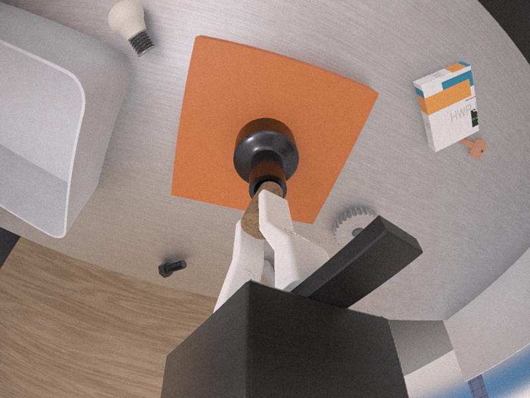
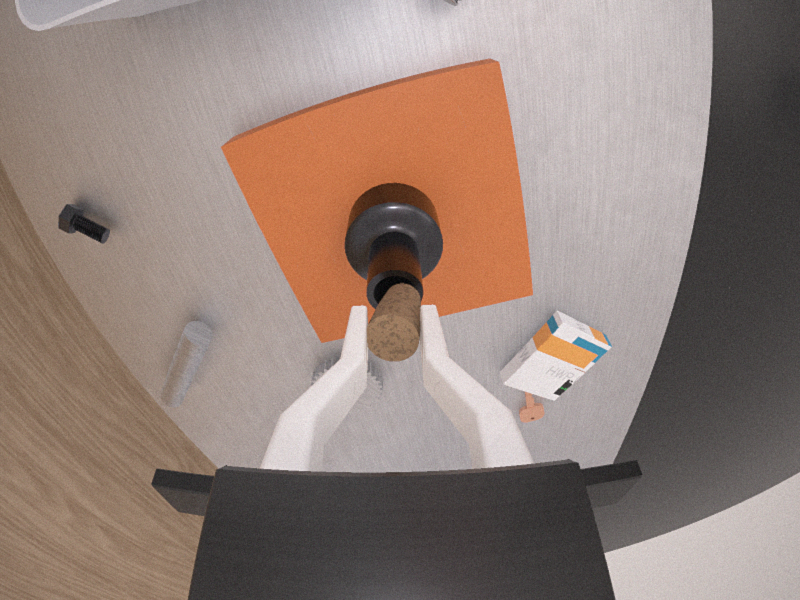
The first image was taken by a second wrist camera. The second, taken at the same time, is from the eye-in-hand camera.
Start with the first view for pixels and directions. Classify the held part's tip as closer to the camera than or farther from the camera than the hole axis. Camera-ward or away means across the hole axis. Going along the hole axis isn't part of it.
closer

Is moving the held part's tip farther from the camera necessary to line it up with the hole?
yes

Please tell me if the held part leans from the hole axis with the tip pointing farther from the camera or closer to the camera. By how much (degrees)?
0 degrees

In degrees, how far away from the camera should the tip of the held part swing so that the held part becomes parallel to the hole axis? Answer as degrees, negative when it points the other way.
0

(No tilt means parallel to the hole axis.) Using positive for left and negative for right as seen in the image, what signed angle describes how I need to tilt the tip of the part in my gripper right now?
15°

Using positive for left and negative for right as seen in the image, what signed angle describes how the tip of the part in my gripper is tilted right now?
-15°

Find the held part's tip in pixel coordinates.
(271, 191)

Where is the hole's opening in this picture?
(267, 190)

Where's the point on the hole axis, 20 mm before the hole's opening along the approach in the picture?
(269, 211)

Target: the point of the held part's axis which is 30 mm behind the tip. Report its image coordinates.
(259, 223)

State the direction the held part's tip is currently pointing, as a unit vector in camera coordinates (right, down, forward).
[0.24, -0.62, 0.74]

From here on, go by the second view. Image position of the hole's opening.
(394, 293)

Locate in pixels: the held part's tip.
(403, 299)

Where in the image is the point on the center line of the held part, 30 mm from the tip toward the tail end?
(392, 335)

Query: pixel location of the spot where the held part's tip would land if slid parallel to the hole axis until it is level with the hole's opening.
(402, 293)

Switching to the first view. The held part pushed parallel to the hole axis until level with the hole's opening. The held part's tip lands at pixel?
(270, 187)

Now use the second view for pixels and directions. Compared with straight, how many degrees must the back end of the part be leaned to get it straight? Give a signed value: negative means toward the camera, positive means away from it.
+13°
